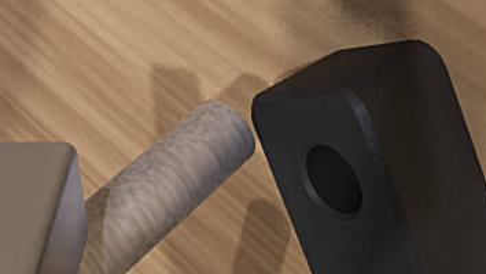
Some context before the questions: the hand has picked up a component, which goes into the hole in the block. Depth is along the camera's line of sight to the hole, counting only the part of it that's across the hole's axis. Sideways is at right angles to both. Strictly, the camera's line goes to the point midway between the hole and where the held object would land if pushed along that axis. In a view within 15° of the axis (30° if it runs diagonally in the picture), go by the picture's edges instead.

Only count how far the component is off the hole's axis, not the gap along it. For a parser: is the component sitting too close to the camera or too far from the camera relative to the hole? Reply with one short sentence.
It is too far from the camera.
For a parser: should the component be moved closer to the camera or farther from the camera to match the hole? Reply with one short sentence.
It should be moved closer to the camera.
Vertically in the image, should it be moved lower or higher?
Lower
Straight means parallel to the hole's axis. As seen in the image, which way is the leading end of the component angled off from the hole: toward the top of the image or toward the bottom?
top
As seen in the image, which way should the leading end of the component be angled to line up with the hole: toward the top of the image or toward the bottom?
bottom
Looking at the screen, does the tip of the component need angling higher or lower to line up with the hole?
Lower
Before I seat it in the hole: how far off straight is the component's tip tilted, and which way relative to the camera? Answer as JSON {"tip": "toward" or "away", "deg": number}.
{"tip": "away", "deg": 2.0}
